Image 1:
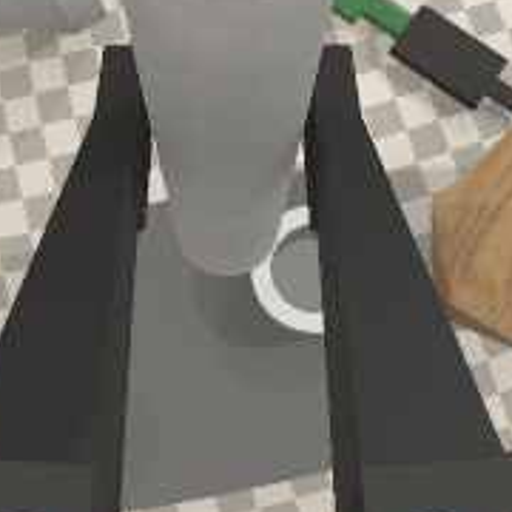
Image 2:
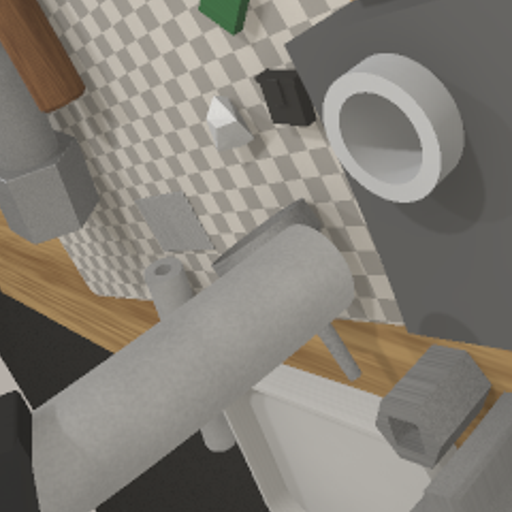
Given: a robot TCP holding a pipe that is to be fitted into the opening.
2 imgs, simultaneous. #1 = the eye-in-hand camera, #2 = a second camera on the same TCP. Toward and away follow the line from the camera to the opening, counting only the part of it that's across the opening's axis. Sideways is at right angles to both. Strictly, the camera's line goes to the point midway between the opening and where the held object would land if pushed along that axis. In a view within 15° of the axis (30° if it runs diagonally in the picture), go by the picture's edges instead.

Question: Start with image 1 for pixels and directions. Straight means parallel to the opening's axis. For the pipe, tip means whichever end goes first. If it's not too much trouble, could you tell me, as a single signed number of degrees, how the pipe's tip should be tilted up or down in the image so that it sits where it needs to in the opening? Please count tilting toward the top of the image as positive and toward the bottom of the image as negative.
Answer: +2°

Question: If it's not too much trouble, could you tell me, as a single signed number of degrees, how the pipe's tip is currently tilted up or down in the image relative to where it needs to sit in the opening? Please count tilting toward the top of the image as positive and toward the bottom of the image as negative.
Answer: -2°

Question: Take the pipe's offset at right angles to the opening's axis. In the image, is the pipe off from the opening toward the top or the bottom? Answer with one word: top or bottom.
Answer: top

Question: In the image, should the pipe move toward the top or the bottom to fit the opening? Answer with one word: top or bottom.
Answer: bottom

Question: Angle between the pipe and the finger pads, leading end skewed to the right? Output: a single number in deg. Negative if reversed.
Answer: 0

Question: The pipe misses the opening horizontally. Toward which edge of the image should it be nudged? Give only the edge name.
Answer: right

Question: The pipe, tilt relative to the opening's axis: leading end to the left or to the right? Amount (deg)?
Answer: 1° left
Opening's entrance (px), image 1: (317, 267)
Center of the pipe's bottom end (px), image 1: (227, 227)
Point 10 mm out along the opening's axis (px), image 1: (320, 261)
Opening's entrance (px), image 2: (379, 139)
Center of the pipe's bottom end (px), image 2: (316, 267)
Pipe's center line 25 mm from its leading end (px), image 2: (224, 341)
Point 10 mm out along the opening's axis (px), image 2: (349, 164)
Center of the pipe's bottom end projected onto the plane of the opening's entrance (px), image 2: (375, 214)
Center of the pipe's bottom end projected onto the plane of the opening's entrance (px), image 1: (229, 242)
